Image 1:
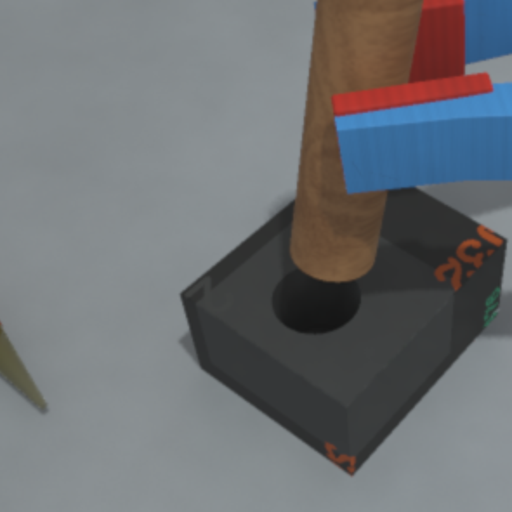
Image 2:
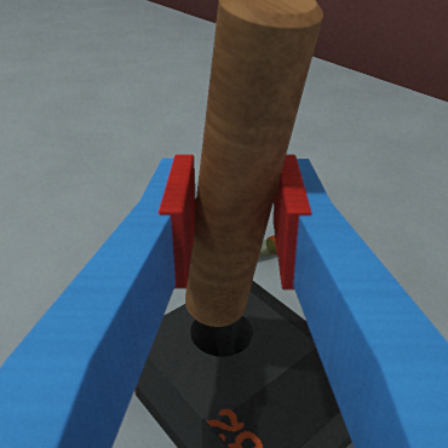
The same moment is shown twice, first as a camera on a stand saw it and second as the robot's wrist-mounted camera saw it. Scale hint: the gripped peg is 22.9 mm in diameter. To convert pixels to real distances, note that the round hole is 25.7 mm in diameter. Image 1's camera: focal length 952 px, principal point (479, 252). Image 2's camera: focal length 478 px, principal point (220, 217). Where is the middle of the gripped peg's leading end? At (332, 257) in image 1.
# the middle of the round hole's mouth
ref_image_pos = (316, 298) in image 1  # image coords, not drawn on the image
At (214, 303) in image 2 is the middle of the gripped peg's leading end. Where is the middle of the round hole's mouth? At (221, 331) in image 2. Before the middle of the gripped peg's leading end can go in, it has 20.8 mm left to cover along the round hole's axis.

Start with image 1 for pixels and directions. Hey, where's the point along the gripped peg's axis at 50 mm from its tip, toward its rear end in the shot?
(354, 104)
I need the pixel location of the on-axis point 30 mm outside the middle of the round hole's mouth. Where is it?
(309, 229)
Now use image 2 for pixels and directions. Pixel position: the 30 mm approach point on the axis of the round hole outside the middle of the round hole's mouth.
(223, 276)
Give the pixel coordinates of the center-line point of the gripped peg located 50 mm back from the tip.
(233, 207)
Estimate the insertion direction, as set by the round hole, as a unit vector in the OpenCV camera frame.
[-0.03, 0.83, 0.56]
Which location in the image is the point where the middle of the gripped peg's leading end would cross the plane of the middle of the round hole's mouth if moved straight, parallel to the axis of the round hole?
(213, 341)
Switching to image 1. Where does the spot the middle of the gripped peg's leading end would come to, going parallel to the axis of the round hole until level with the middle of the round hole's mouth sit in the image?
(336, 303)
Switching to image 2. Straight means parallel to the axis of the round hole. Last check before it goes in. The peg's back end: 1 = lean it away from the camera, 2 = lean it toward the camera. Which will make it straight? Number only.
1
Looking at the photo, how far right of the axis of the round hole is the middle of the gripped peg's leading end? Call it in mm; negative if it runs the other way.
-3
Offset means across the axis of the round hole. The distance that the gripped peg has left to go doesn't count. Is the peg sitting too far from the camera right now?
No
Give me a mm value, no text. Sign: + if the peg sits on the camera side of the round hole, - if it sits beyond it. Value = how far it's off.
5
